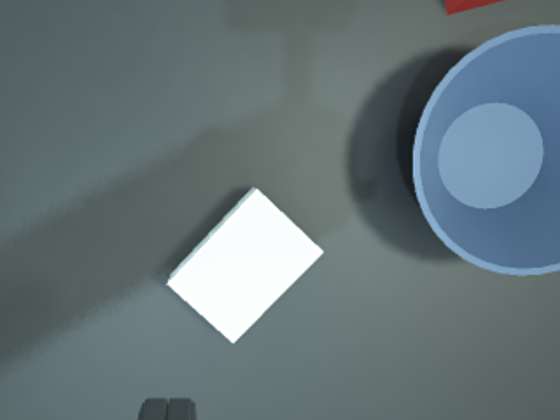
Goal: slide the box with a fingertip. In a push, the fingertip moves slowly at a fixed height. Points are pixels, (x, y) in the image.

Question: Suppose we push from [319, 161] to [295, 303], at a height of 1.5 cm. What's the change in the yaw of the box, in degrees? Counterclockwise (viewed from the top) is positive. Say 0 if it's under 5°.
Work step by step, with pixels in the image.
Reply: In the image, it goes mostly down.
The center of mass is at [243, 263].
The push's line passes right of the center of mass.
Pushing down, right of the center of mass, turns it clockwise.
Answer: -45
